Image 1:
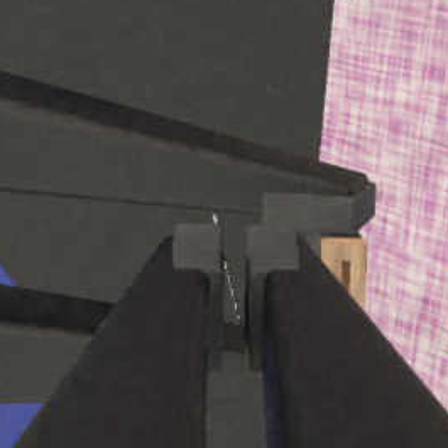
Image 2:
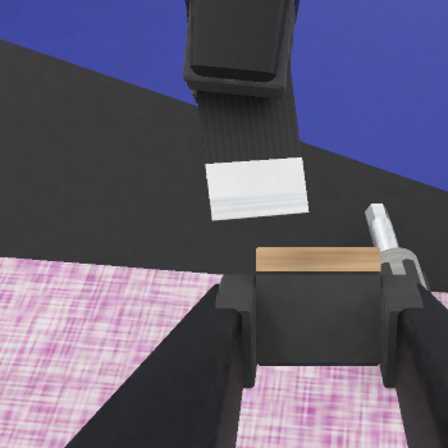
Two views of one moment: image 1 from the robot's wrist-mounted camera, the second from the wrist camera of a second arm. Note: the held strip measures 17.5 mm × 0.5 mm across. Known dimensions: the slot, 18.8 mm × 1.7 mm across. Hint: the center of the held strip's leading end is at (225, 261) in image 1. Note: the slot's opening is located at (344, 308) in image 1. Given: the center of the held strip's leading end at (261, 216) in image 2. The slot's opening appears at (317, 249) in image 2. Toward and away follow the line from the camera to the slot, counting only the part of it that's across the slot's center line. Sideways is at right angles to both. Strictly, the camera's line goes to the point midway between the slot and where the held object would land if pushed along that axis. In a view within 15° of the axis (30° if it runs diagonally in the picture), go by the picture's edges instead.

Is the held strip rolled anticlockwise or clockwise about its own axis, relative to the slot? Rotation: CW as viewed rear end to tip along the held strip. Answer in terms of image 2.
anticlockwise
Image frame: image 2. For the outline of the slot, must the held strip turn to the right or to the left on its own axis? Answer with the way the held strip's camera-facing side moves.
left
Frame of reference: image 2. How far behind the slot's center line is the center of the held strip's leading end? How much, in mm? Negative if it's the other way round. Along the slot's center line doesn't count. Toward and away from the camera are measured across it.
-22.7
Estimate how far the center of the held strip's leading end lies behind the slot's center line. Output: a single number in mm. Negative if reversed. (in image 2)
-22.7
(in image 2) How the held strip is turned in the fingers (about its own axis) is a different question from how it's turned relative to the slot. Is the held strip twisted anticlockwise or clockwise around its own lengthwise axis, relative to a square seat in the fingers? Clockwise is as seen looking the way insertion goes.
anticlockwise
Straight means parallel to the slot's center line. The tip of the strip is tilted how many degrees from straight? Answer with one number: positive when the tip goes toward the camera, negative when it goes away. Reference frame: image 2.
-2°
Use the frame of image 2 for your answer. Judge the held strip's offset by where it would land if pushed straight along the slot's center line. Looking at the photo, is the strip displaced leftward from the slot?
Yes
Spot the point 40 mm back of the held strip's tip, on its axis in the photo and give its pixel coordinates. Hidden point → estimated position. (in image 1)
(237, 306)
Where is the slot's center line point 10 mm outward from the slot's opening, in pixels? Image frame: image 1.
(354, 327)
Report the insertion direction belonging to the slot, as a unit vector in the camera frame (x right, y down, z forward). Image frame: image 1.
[-0.07, -0.33, 0.94]
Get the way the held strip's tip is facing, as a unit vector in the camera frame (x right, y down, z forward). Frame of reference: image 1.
[-0.04, -0.21, 0.98]
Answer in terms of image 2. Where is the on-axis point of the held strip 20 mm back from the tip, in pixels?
(247, 105)
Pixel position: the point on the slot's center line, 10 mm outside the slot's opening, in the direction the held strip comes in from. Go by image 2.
(317, 201)
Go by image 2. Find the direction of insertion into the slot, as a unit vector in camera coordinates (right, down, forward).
[0.00, 1.00, -0.06]
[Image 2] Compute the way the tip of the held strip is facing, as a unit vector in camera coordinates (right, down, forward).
[0.13, 0.99, -0.03]
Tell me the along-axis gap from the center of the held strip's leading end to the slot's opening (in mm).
2.9 mm
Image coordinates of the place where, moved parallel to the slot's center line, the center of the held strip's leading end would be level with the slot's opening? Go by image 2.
(261, 232)
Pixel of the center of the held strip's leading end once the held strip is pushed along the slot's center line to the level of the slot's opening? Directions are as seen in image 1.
(224, 256)
